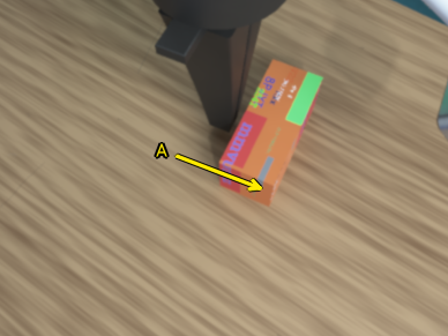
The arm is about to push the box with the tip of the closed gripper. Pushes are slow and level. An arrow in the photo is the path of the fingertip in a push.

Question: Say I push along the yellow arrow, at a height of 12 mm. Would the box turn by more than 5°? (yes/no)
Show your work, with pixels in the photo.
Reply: The push goes from [177, 156] to [259, 188].
In the photo, it goes mostly right.
The center of mass is at [271, 132]. Projected to the push's height, it's at [270, 136].
The push's line passes below the center of mass.
Pushing right, below the center of mass, turns it counterclockwise.
Answer: yes
